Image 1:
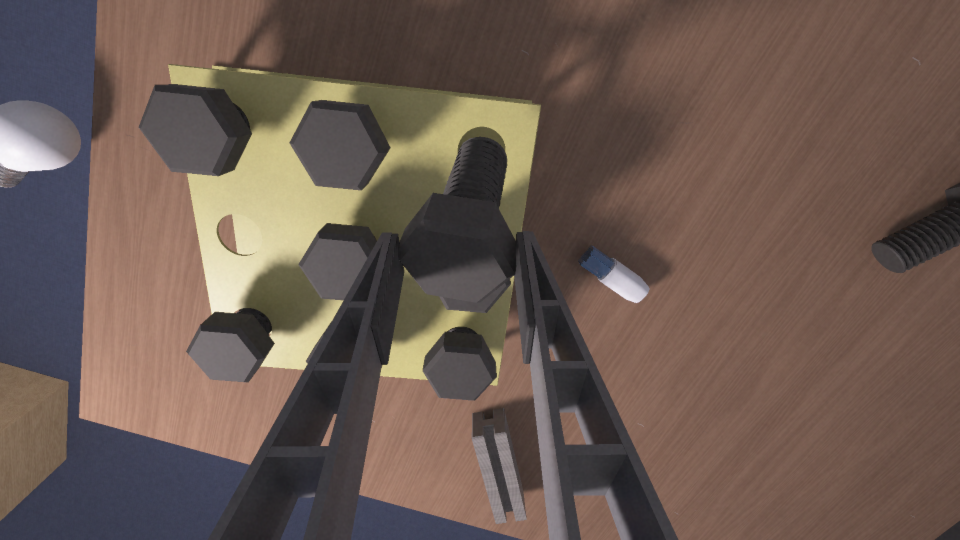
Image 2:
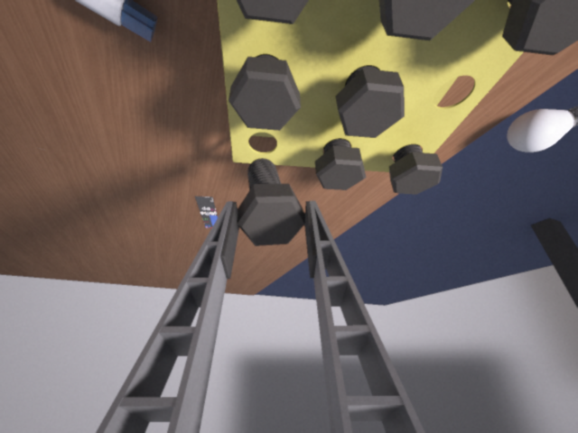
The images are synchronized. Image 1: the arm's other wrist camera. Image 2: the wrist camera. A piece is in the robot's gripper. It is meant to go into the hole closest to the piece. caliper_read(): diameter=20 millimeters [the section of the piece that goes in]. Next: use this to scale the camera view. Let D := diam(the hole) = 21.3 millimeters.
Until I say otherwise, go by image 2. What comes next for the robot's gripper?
Swing the piece's back end 7° to the left and 23° away from the viewer, pivoting on its leading end. Move the piece 1.3 mm toward the viewer. Then slide it straight in.
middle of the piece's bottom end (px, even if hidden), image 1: x=482, y=158
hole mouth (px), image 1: x=481, y=151
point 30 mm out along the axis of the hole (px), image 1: x=482, y=165
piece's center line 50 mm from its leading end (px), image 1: x=458, y=248
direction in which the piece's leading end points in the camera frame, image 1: [0.16, -0.71, 0.68]
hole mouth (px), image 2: x=262, y=143
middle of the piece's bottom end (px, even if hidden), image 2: x=261, y=170
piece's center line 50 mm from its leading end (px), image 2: x=271, y=214
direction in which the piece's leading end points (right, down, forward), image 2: [-0.16, -0.61, 0.77]
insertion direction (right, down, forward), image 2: [-0.01, -0.87, 0.49]
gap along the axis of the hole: 24.3 mm
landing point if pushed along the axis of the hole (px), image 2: x=262, y=145
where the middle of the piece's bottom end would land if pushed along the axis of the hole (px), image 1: x=481, y=148
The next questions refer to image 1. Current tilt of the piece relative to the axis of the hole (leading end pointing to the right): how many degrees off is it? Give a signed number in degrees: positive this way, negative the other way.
9
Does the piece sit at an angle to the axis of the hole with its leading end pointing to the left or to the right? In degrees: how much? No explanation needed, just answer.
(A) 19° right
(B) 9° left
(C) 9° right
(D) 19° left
C
